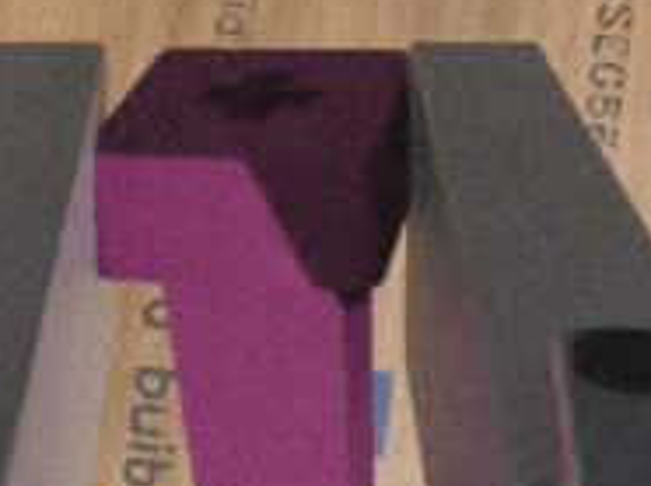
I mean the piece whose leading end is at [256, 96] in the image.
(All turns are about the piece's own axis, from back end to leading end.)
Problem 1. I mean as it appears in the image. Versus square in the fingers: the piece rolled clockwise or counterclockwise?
Clockwise
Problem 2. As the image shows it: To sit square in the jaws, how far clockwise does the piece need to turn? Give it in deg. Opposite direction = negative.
-13.3
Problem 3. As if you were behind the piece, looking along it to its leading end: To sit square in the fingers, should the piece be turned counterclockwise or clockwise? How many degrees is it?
13.3° clockwise
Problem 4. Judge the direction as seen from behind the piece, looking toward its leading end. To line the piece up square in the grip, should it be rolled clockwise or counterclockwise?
Clockwise
